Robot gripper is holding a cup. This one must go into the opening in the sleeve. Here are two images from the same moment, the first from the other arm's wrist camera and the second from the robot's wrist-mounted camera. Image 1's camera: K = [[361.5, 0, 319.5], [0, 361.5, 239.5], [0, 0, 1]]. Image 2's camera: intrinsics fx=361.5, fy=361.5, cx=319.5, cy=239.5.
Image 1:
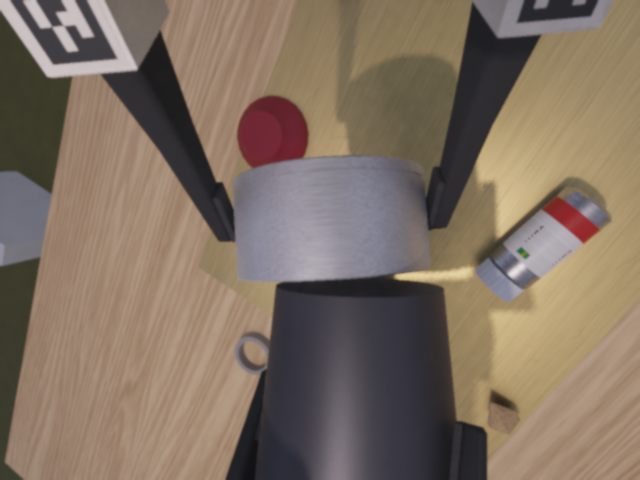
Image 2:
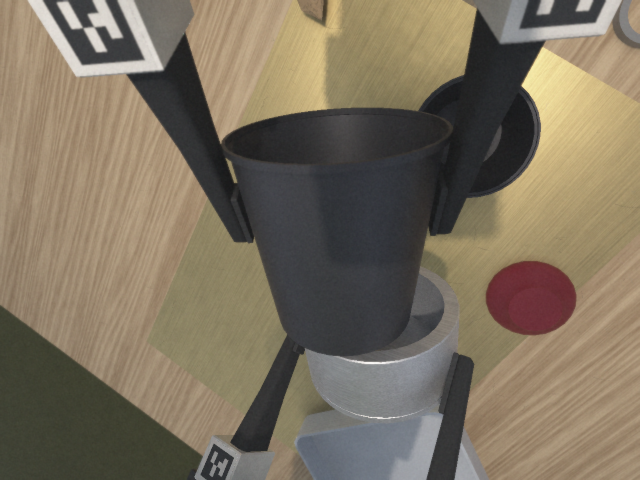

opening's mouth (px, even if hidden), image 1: [333, 272]
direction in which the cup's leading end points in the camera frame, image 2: [0.07, 0.87, 0.49]

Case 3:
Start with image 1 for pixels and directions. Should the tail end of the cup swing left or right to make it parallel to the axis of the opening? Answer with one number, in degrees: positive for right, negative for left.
4
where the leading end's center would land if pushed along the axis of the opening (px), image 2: [344, 313]
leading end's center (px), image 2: [343, 306]
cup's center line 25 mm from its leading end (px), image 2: [340, 250]
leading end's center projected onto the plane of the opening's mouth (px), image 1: [357, 273]

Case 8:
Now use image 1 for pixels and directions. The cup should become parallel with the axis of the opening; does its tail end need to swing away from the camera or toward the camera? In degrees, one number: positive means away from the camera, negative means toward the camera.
-1
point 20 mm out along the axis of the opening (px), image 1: [336, 331]
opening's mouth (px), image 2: [375, 301]

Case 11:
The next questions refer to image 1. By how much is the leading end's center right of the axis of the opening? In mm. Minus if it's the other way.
8
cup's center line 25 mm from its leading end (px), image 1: [357, 367]
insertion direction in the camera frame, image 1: [-0.06, -1.00, 0.03]
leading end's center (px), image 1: [358, 285]
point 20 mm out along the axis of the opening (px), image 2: [371, 259]
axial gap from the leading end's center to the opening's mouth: 4 mm

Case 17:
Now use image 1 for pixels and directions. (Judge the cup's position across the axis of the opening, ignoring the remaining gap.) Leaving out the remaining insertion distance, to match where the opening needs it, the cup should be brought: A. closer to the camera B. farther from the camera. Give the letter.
B

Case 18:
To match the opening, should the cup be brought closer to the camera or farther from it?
Farther
